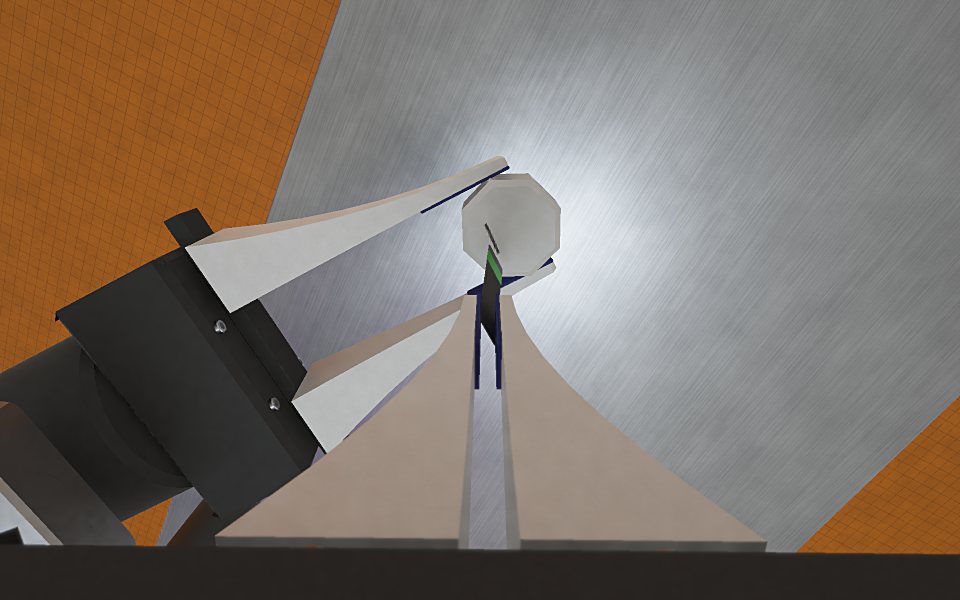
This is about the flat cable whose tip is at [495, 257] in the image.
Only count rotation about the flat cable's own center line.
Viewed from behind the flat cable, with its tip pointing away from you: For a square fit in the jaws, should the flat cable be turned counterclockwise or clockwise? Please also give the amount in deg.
Clockwise, 25°
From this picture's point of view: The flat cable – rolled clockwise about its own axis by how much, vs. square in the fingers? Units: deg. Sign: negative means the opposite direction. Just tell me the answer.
-25
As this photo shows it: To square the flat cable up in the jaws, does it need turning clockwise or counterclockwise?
Clockwise
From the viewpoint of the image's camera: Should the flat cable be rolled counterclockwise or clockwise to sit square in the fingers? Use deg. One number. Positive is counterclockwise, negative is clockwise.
-25
